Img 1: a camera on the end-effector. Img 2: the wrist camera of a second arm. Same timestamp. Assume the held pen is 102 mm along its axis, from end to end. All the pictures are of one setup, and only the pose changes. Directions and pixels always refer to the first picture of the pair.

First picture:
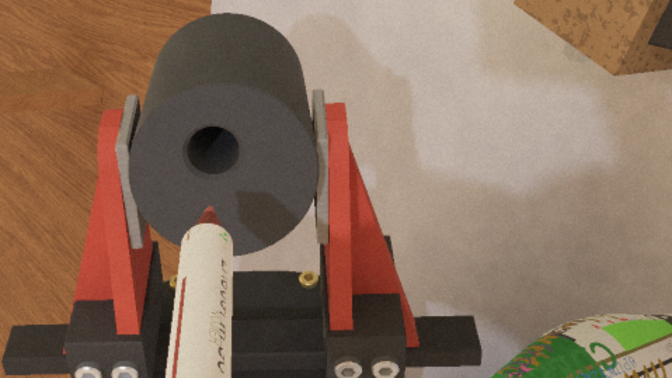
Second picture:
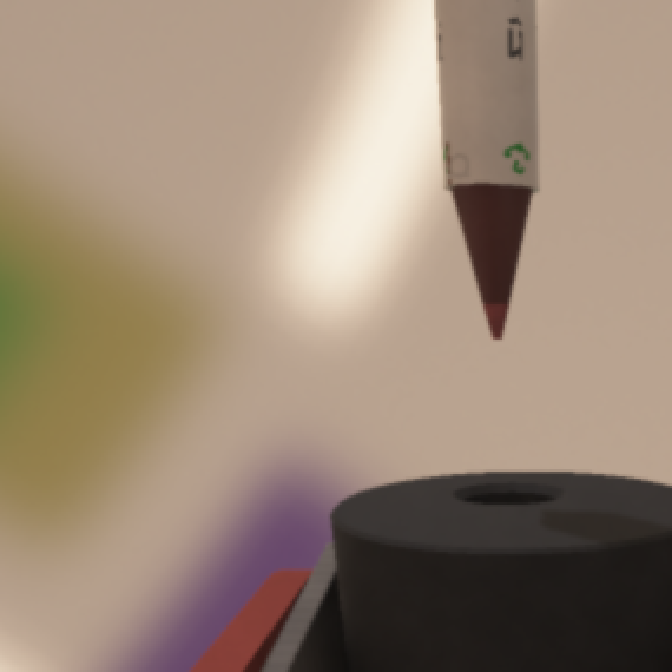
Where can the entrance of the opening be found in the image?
[213, 152]
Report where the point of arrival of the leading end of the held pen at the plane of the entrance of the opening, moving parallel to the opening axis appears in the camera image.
[212, 169]

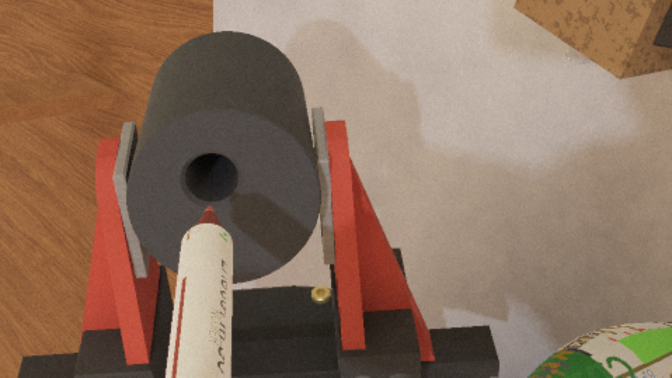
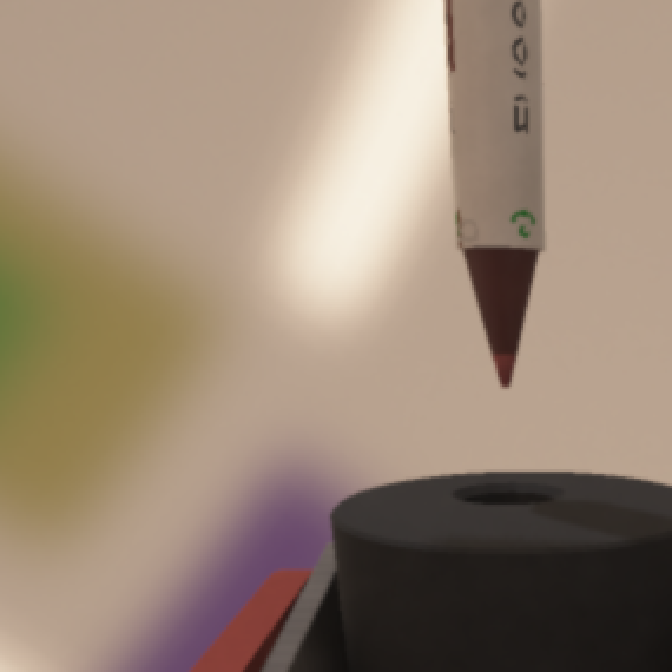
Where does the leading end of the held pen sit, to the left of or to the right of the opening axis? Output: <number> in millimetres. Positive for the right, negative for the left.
0
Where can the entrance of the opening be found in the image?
[211, 179]
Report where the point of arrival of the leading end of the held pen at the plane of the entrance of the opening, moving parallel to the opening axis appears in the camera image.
[211, 179]

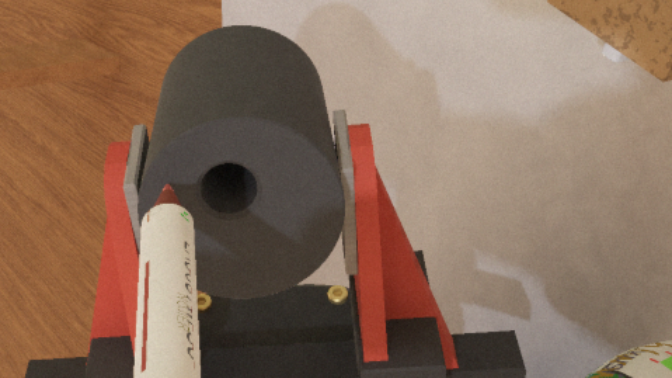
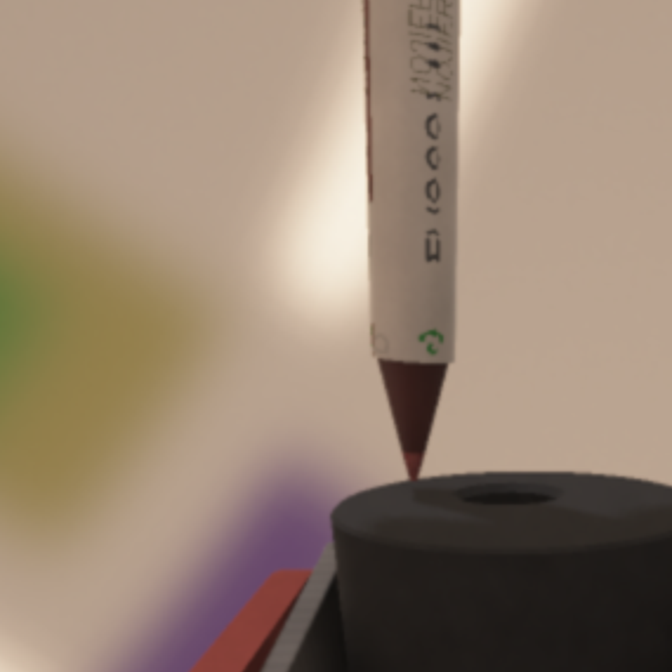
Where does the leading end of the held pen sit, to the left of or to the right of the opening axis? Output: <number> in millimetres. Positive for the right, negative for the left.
-11
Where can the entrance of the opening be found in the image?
[228, 191]
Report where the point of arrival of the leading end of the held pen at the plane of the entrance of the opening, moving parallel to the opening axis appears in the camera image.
[168, 183]

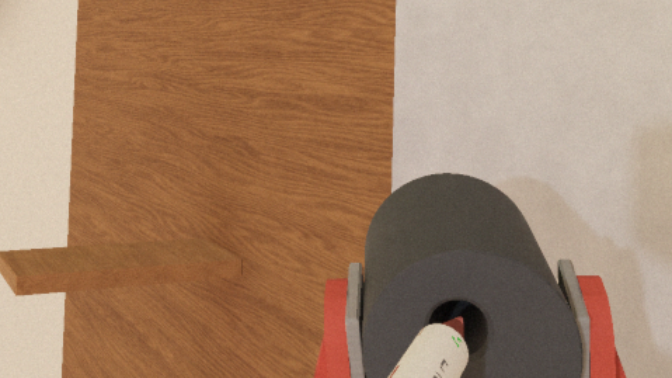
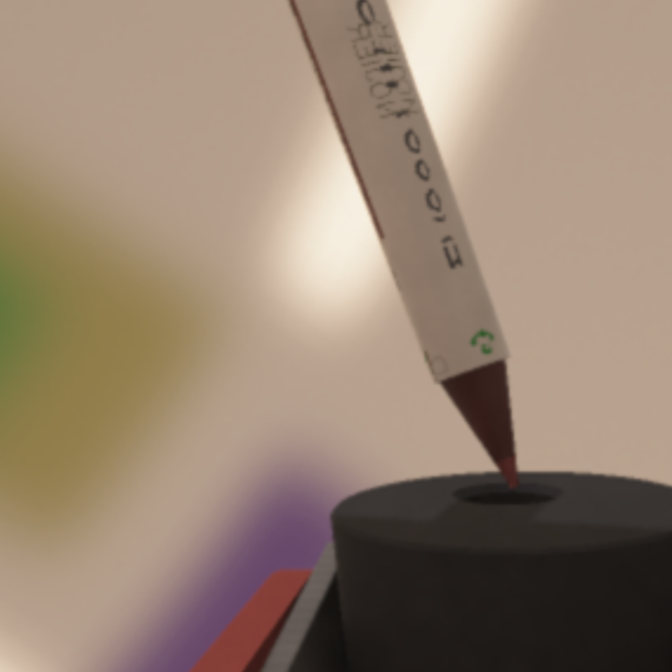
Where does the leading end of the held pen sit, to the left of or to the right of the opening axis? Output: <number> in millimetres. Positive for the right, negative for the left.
1
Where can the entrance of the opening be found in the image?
[458, 330]
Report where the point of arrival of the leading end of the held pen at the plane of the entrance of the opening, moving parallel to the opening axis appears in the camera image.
[460, 318]

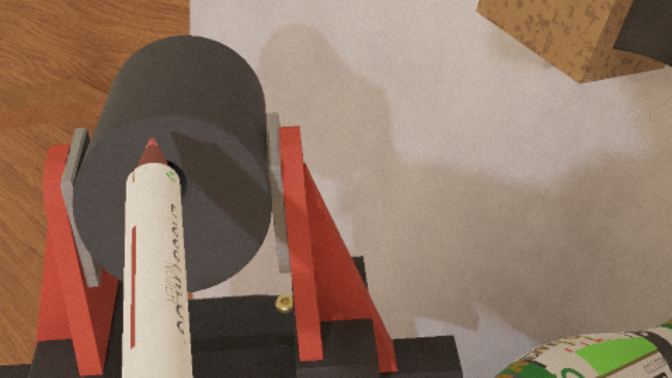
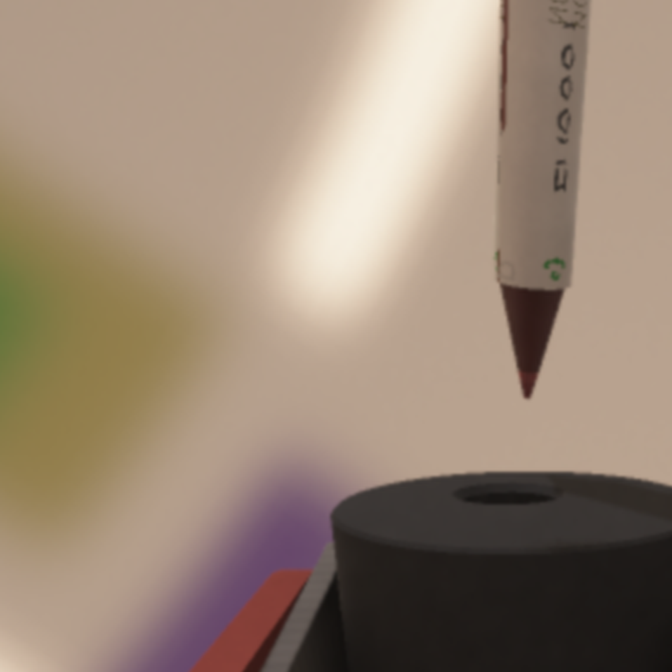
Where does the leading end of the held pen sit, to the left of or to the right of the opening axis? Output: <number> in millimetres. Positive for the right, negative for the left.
-3
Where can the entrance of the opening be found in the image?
[159, 186]
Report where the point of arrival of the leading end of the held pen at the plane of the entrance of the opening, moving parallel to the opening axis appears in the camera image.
[156, 120]
